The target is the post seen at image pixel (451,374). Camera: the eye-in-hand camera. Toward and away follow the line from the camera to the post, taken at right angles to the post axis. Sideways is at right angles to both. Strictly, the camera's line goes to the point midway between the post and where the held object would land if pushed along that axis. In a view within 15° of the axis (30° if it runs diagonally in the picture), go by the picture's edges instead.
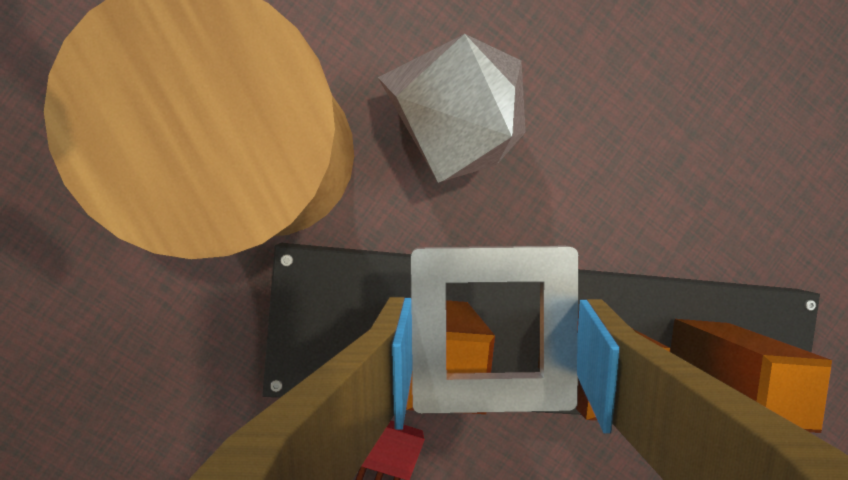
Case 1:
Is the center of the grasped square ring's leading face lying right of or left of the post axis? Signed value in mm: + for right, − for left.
17.6
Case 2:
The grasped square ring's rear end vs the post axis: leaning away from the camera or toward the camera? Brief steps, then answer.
Leading end at [492, 326]
10 mm back along its center line: [497, 335]
If it were straight, that would be at [500, 335]
The difference has a component of 1.8 px toward the camera
At about 3.72 px/mm, that's 1.8 / 3.72 = 0.5 mm
Its rear end leans asin(0.5 / 10) = 3° that way, so its leading end points away from the camera
Answer: toward
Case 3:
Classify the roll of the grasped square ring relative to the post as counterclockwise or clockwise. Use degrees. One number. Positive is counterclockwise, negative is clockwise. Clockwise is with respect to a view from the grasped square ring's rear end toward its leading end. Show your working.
Across its leading end, its midline runs from [412, 327] to [572, 325]
Matched to the post, that would run from [412, 318] to [571, 333]
So it's rolled about 6° counterclockwise
Answer: 6
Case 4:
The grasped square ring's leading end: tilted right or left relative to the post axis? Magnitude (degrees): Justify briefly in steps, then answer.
Leading end at [492, 326]
10 mm back along its center line: [497, 335]
If it were straight, that would be at [500, 335]
The difference has a component of 2.6 px left
At about 3.84 px/mm, that's 2.6 / 3.84 = 0.7 mm
Its rear end leans asin(0.7 / 10) = 4° that way, so its leading end points right
Answer: right, 4°
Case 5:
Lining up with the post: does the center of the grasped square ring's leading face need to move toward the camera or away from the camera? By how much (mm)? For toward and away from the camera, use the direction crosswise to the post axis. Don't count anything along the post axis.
away, 12.2 mm
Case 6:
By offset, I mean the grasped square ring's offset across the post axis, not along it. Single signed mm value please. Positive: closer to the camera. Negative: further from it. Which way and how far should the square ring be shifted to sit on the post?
-12.2
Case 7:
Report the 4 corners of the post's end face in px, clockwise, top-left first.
[420, 337], [489, 342], [482, 410], [413, 406]
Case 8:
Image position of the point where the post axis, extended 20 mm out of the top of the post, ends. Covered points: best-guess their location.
[461, 399]
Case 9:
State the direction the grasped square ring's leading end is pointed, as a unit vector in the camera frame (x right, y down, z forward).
[-0.02, -0.06, 1.00]
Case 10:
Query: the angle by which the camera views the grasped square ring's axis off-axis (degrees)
15°
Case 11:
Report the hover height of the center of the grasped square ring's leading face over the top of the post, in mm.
16.7 mm
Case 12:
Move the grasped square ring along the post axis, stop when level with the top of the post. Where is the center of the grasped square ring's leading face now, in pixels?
[481, 313]
